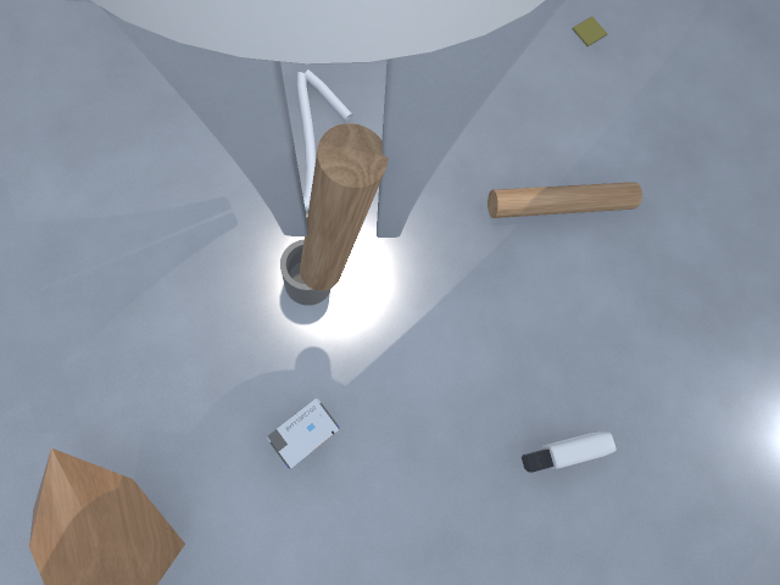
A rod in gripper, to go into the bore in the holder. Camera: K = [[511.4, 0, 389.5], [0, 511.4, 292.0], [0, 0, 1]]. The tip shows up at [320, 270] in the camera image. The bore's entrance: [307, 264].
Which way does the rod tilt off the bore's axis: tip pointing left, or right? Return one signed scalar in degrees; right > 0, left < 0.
-4

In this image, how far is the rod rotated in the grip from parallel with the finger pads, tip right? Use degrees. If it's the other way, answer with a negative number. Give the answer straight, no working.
-9

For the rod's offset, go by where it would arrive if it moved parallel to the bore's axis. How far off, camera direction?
16 mm too close to the camera.

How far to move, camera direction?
16 mm away from the camera.
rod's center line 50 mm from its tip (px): [335, 216]
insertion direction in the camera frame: [-0.13, 0.26, 0.96]
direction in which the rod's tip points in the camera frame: [-0.21, 0.25, 0.94]
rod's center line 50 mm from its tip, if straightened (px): [321, 216]
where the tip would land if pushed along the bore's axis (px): [320, 298]
